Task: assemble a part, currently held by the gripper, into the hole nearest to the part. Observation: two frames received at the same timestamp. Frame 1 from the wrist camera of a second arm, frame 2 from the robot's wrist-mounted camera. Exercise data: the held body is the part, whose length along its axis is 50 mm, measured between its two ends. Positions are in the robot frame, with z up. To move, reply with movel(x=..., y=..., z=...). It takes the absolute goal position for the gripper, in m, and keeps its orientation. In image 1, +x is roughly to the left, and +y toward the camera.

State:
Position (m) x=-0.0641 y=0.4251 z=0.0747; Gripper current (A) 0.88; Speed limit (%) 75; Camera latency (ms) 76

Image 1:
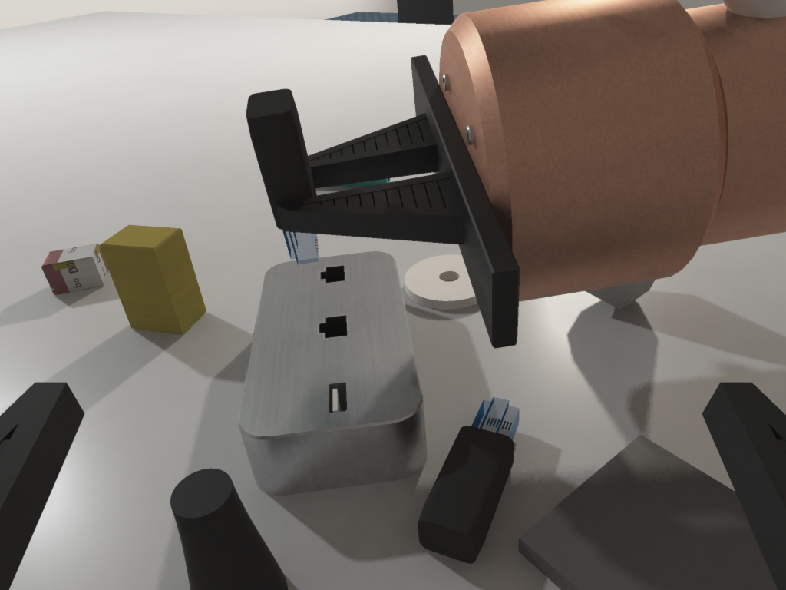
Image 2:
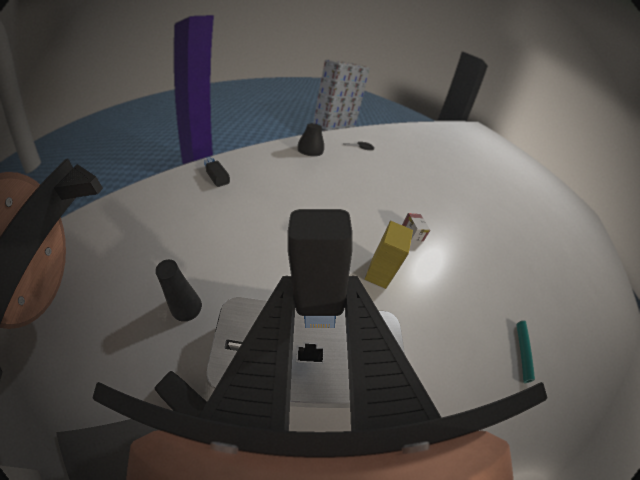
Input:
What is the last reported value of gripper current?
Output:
0.88 A

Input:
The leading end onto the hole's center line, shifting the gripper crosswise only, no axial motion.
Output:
movel(x=-0.0690, y=0.4248, z=0.0747)

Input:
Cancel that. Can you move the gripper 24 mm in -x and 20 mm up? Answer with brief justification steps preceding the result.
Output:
Now at x=-0.0641 y=0.4251 z=0.0747
Move by x=-0.0240 y=0.0000 z=0.0200
x: -0.0641 - 0.0240 = -0.0881
y: 0.4251 + 0.0000 = 0.4251
z: 0.0747 + 0.0200 = 0.0947
Final answer: movel(x=-0.0881, y=0.4251, z=0.0947)
